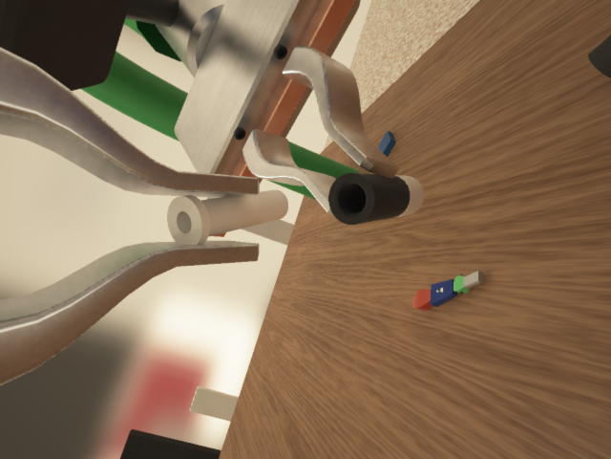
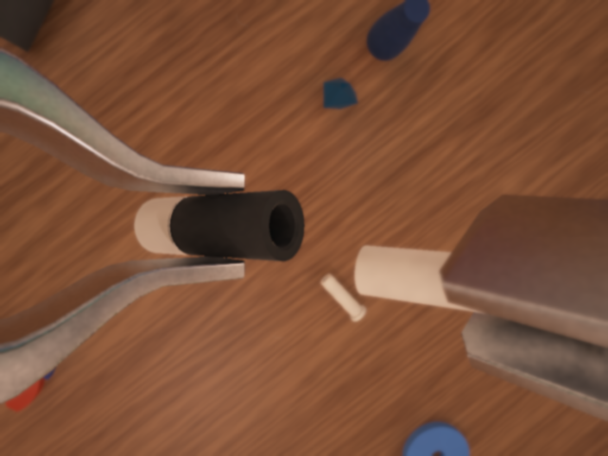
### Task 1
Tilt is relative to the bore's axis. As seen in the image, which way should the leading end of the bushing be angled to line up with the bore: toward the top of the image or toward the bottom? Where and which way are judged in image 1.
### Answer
bottom

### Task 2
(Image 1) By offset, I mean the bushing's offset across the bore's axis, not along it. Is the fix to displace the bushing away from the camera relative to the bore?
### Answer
No
